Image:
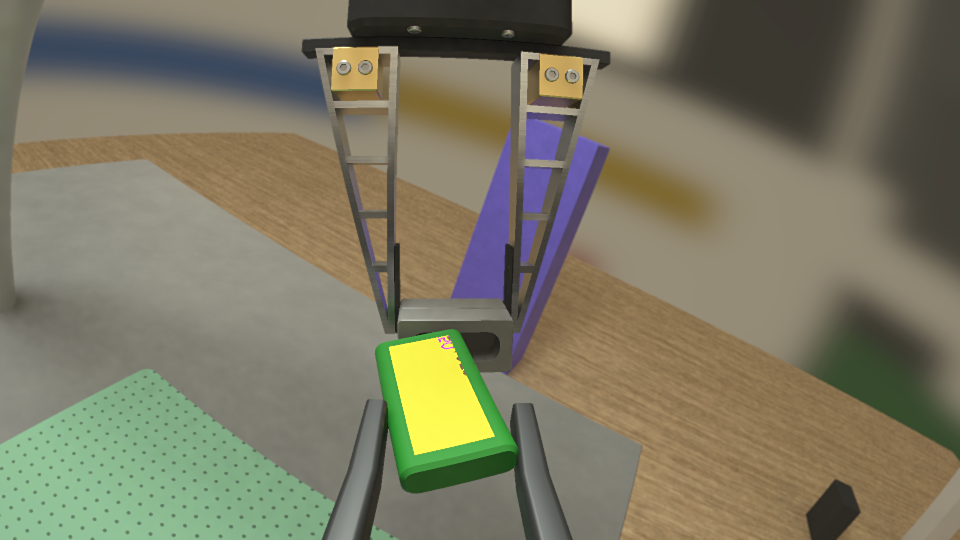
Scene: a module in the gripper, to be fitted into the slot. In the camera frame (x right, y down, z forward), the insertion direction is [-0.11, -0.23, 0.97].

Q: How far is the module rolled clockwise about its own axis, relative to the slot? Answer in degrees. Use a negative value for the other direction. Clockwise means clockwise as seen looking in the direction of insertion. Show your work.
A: Across its tip, its midline runs from (378, 354) to (457, 338)
Matched to the slot, that would run from (377, 349) to (457, 343)
So it's rolled about 8° counterclockwise
=> -8

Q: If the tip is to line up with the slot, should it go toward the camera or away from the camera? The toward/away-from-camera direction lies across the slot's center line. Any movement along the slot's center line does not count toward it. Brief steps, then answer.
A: Tip at (418, 346), slot at (455, 347)
Gap along the axis ≈ 2.7 mm
Pushed straight in, it lands at (418, 343)
Its miss has a component of 6.3 px toward the camera
Scale that way ≈ 2.55 px/mm
Offset = 6.3 / 2.55 = 2.5 mm
=> Away

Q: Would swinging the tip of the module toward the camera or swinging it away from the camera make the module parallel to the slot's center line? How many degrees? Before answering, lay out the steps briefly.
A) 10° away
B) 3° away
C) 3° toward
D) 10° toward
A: Tip at (418, 346)
50 mm back along its center line: (449, 439)
If it were straight, that would be at (417, 417)
The difference has a component of 27.2 px away from the camera
At about 3.13 px/mm, that's 27.2 / 3.13 = 8.7 mm
Its rear end leans asin(8.7 / 50) = 10° that way, so its tip points toward the camera
=> A

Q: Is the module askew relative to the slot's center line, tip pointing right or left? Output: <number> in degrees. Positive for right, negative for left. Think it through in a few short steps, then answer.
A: Tip at (418, 346)
50 mm back along its center line: (449, 439)
If it were straight, that would be at (417, 417)
The difference has a component of 29.9 px right
At about 3.74 px/mm, that's 29.9 / 3.74 = 8.0 mm
Its rear end leans asin(8.0 / 50) = 9° that way, so its tip points left
=> -9

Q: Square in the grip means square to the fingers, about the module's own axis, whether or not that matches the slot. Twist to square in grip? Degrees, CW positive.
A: +7°

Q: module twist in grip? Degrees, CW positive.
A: -7°

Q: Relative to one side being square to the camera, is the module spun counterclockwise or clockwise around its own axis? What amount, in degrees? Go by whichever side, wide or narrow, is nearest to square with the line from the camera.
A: 8° clockwise
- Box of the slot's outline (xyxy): [411, 332, 499, 361]
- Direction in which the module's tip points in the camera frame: [-0.28, -0.38, 0.88]
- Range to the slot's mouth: 17.8 cm
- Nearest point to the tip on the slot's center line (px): (456, 350)
